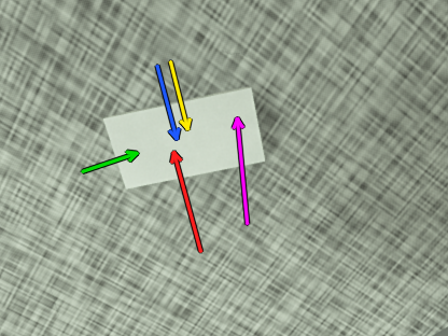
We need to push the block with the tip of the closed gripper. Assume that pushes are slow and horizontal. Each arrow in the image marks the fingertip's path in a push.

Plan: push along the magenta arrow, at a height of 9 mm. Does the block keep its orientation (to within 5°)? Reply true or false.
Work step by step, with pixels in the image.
The push goes from (247, 223) to (237, 118).
In the image, it goes mostly up.
The center of mass is at (189, 136).
The push's line passes right of the center of mass.
Pushing up, right of the center of mass, turns it counterclockwise.
Answer: false
